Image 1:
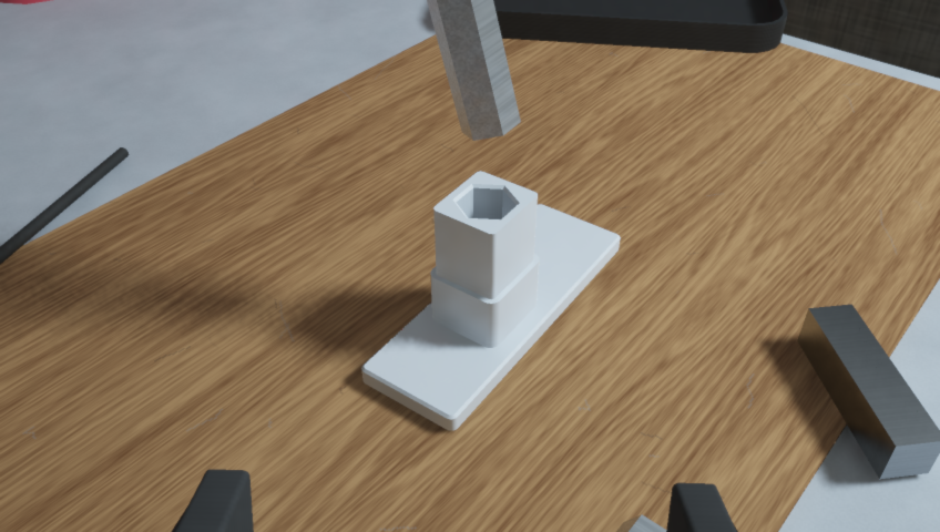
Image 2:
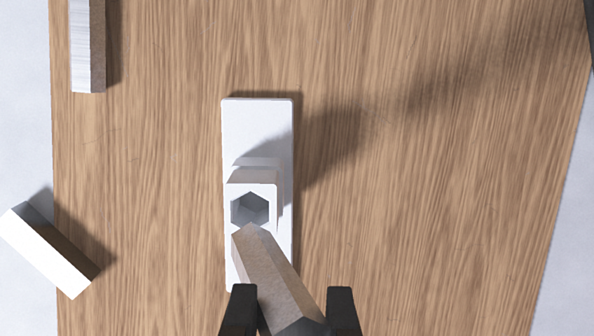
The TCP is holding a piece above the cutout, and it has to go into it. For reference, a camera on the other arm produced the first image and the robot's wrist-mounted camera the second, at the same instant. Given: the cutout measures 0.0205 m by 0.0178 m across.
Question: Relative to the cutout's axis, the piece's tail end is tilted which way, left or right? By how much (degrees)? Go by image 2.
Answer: 14.9° right
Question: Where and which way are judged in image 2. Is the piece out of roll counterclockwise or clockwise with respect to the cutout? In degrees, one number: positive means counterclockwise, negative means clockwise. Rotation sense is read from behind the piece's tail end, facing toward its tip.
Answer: -1.2
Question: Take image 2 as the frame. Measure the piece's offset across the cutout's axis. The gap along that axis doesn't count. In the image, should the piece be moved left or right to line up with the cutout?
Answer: Left
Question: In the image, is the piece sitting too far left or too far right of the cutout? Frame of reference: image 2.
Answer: Right
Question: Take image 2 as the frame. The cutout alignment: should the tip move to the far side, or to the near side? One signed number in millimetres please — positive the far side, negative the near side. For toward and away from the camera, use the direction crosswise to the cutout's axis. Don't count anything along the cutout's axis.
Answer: -5
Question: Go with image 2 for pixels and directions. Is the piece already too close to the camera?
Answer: No
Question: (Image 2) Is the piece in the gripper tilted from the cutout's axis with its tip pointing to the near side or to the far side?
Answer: far side
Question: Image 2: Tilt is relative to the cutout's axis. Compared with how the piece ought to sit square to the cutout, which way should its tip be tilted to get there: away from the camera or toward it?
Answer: Toward it
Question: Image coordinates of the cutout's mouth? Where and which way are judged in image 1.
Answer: (486, 201)
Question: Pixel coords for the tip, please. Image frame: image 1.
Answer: (491, 127)
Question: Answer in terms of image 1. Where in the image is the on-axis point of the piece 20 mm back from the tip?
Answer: (476, 68)
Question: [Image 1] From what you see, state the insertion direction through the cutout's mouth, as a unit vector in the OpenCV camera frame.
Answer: [0.00, 0.76, 0.65]
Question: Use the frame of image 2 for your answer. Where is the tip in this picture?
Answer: (250, 243)
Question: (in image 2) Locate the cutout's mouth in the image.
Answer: (250, 211)
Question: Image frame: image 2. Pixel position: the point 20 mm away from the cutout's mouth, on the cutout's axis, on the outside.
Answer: (246, 226)
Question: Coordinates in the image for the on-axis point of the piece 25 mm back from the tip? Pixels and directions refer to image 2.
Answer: (262, 266)
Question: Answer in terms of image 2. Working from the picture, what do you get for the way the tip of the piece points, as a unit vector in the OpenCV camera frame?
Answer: [-0.27, -0.21, 0.94]
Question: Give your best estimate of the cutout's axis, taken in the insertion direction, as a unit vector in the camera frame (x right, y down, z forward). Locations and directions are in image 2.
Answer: [0.00, -0.23, 0.97]
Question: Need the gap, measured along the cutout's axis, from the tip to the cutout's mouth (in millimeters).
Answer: 25
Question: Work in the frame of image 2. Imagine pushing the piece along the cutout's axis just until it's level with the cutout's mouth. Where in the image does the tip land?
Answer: (255, 223)
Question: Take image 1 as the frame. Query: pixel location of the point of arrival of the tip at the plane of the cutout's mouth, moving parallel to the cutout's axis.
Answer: (490, 190)
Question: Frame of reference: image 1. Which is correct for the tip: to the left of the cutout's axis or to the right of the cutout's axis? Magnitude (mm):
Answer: 1 mm right
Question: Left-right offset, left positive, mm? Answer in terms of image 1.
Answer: -1 mm
